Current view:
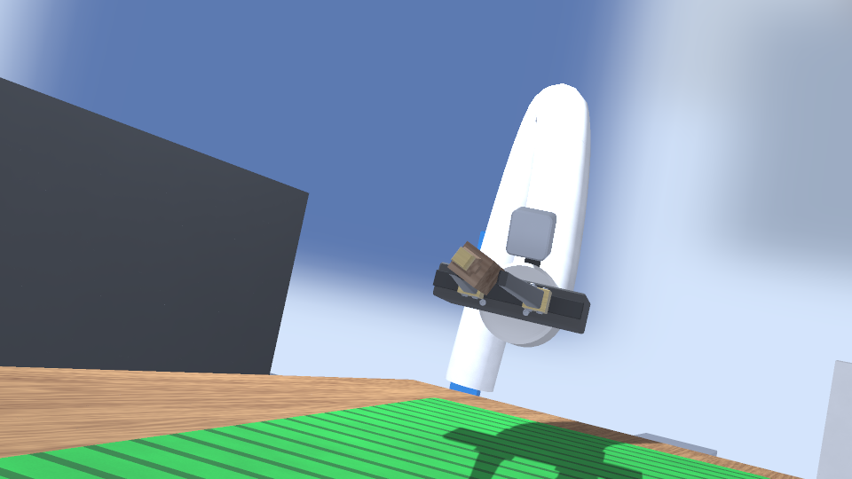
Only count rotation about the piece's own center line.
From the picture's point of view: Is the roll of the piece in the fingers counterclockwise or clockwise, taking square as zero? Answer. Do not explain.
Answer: clockwise
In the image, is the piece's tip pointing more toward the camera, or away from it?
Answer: toward
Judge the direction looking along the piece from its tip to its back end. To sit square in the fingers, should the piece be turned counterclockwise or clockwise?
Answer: counterclockwise
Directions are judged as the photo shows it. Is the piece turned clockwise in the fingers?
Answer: yes
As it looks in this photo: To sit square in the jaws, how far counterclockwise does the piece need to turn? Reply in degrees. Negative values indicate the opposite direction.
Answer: 24.2
